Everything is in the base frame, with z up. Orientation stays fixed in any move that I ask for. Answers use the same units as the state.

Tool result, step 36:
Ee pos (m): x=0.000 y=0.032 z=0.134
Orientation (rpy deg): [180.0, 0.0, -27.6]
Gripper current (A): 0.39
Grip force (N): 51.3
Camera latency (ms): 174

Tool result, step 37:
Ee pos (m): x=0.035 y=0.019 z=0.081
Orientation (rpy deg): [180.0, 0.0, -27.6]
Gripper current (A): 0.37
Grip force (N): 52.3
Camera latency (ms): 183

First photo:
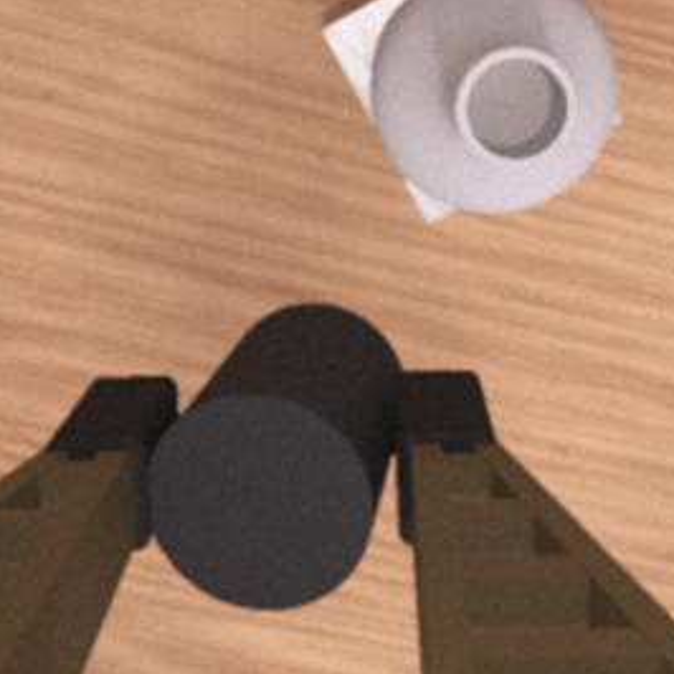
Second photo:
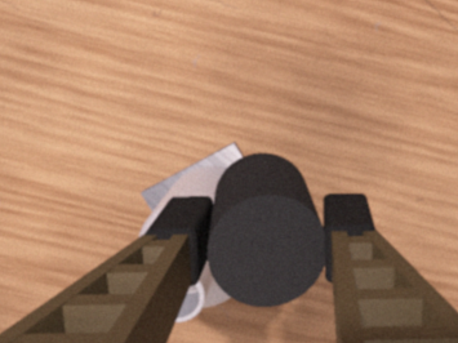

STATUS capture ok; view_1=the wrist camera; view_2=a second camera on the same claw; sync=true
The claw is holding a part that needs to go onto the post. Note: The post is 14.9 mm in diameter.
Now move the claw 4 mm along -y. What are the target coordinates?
x=0.035 y=0.015 z=0.081
